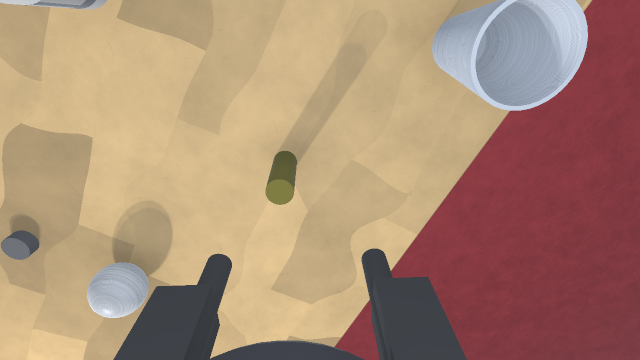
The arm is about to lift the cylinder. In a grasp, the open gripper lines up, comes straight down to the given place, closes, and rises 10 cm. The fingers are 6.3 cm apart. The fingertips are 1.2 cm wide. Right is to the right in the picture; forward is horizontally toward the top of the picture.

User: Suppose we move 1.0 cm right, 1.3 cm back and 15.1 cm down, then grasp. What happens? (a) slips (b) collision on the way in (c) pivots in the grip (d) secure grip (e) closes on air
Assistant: b

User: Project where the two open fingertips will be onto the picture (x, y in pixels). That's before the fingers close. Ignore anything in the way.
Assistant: (279, 168) and (348, 165)

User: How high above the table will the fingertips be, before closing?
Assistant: 3.0 cm

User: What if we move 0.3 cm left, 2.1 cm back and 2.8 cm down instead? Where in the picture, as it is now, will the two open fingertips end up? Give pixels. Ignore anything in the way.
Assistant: (242, 260) and (348, 257)

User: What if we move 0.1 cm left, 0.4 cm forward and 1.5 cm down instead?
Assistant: (235, 237) and (355, 233)

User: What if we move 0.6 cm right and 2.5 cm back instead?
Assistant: (250, 300) and (370, 296)

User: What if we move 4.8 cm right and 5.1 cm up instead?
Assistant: (337, 351) and (513, 345)

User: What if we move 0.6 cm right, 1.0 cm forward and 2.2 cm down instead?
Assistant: (249, 219) and (367, 216)

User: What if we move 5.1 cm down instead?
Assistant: (249, 210) and (350, 207)
